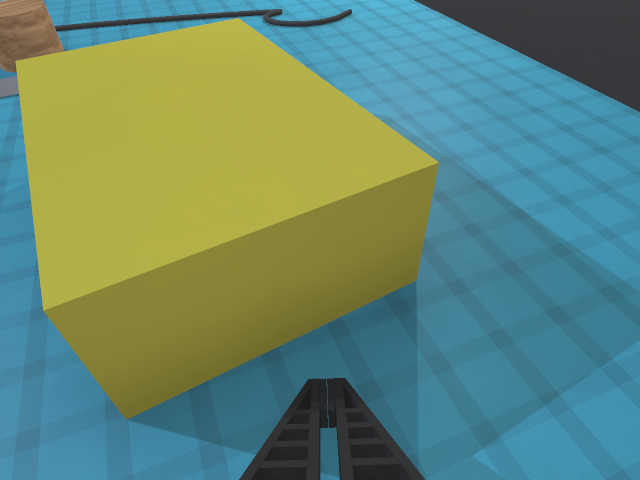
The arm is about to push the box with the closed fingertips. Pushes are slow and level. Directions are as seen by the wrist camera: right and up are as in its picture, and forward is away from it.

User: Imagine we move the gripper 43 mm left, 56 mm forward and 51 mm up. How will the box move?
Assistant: It slides along with almost no turn.
